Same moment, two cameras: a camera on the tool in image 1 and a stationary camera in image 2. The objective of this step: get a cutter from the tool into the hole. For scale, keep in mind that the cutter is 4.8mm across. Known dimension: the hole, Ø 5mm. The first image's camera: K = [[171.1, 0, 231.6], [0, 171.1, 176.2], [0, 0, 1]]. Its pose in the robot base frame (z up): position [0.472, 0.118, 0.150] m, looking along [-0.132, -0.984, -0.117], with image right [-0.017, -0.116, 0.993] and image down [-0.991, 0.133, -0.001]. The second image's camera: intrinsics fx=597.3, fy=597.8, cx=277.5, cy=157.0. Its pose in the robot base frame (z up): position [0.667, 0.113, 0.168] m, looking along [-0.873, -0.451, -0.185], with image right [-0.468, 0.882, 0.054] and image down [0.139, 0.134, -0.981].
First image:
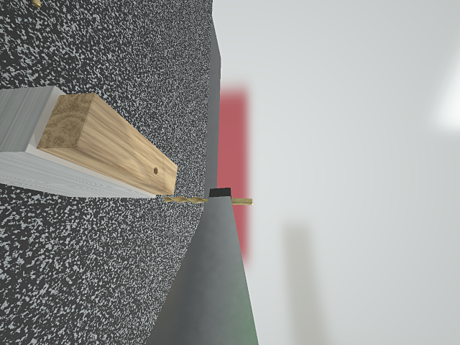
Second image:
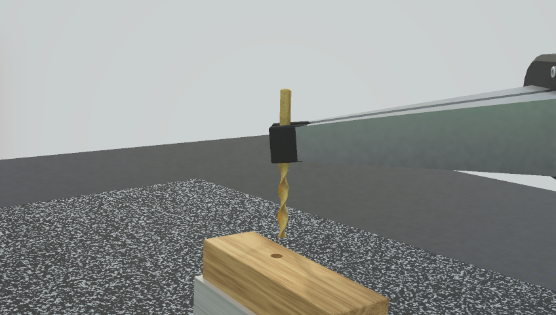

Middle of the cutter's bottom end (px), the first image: (165, 199)
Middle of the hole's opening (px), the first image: (155, 170)
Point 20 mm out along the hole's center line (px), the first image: (184, 170)
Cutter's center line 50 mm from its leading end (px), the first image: (231, 201)
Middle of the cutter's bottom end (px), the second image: (282, 237)
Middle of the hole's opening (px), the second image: (276, 255)
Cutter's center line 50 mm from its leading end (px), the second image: (285, 124)
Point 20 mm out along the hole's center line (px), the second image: (279, 208)
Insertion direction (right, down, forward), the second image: [-0.05, 0.98, 0.19]
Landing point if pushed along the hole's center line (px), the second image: (282, 237)
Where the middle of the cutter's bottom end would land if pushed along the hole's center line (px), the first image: (164, 199)
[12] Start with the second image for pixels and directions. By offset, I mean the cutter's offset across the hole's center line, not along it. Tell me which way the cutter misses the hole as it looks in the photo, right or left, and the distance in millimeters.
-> Right, 1.9 millimeters
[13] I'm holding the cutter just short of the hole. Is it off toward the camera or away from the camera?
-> It's off away from the camera.
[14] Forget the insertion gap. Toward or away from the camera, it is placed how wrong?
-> Too far away from the camera
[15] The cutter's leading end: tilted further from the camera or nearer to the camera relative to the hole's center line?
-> Nearer
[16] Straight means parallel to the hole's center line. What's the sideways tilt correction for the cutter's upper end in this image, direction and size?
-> Right, 1.8°
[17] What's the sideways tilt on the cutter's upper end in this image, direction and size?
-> Left, 1.8°
